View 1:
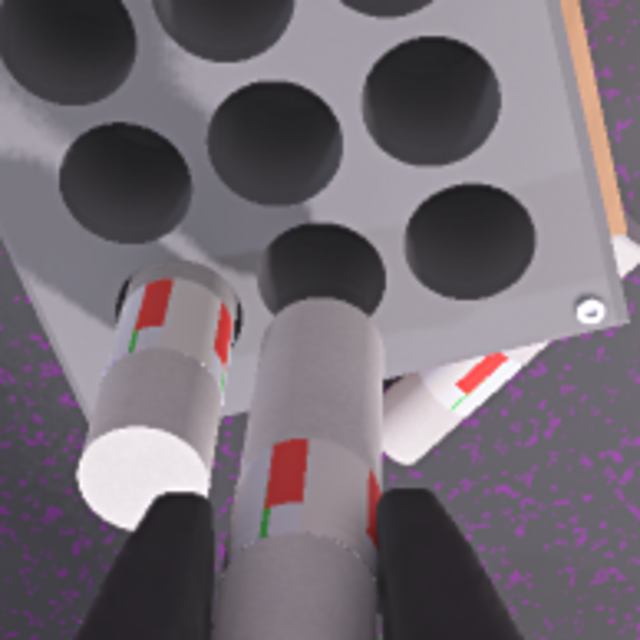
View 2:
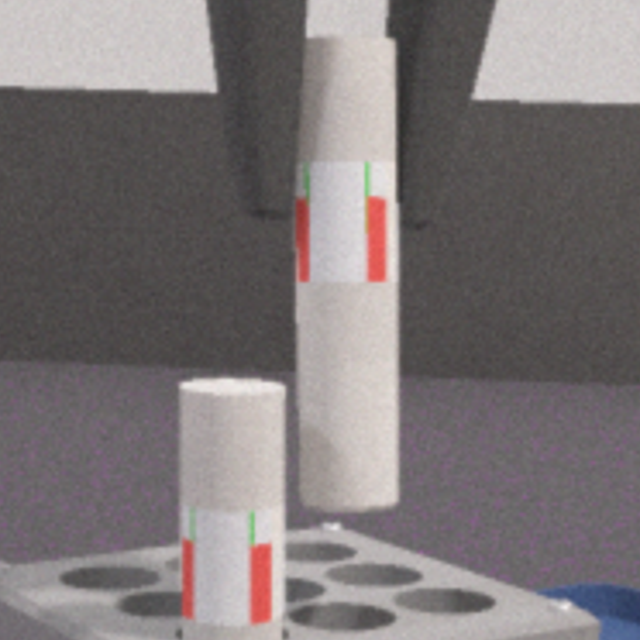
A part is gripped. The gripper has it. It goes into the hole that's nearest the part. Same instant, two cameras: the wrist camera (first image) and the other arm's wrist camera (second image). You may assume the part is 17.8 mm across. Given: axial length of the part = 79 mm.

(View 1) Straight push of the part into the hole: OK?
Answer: Not yet. Tilt the part's rear end 4° away from the camera, pivoting on its tip. Shift the part 1 mm left. Then push it straight in.

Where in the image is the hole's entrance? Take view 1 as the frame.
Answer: (321, 280)

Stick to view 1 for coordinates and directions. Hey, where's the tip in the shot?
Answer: (322, 350)

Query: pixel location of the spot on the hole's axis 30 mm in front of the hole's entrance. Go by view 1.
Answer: (314, 386)

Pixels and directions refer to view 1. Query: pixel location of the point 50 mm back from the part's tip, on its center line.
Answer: (303, 549)

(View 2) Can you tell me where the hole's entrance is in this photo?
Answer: (342, 616)

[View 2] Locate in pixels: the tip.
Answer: (349, 506)

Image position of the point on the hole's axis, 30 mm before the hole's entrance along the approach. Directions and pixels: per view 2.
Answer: (345, 455)

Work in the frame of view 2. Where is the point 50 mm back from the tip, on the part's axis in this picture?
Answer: (345, 221)

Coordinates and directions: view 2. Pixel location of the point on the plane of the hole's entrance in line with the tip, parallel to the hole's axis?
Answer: (347, 616)

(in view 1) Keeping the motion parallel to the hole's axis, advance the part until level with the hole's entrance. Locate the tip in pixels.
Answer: (327, 279)

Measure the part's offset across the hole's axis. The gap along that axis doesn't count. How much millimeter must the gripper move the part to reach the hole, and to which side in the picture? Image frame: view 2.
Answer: 1 mm to the left

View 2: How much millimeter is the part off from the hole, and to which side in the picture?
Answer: 1 mm to the right
